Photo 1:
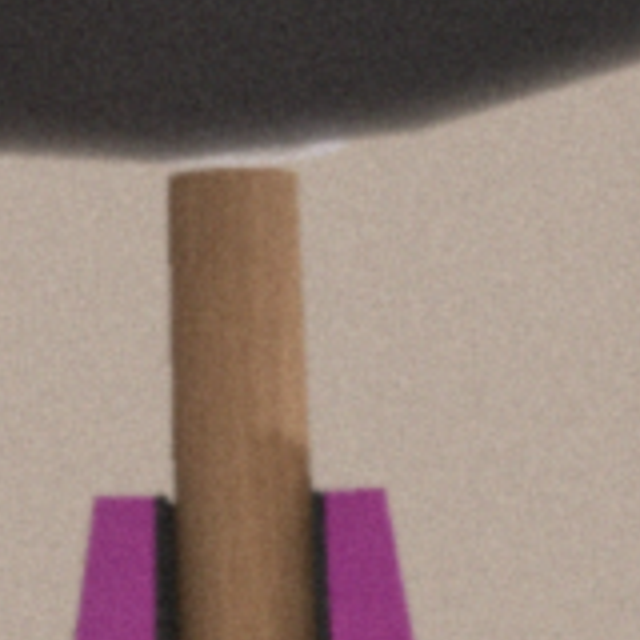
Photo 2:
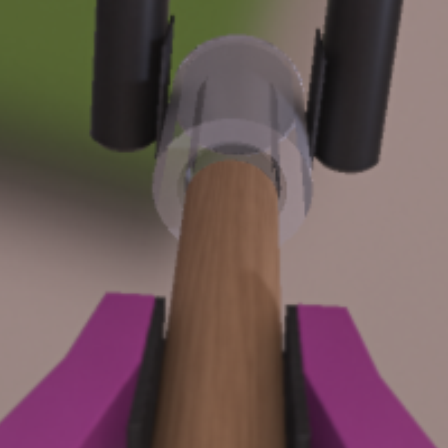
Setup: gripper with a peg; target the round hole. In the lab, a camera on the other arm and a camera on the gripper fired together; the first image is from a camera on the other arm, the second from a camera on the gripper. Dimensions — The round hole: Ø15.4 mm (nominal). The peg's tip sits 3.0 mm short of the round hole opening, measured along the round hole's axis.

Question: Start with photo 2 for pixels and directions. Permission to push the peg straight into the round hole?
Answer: Yes. It's lined up and straight, so push it straight in.
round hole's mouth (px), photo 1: [231, 149]
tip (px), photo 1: [232, 176]
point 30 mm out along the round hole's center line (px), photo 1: [241, 431]
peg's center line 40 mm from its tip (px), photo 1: [244, 562]
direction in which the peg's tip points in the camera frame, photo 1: [-0.03, -0.96, 0.27]
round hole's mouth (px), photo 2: [232, 190]
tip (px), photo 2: [231, 201]
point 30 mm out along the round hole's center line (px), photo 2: [225, 314]
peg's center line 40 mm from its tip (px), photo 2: [221, 387]
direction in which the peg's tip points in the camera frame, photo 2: [0.04, -0.34, 0.94]
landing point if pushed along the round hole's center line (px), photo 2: [232, 191]
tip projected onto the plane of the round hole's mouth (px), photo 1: [231, 149]
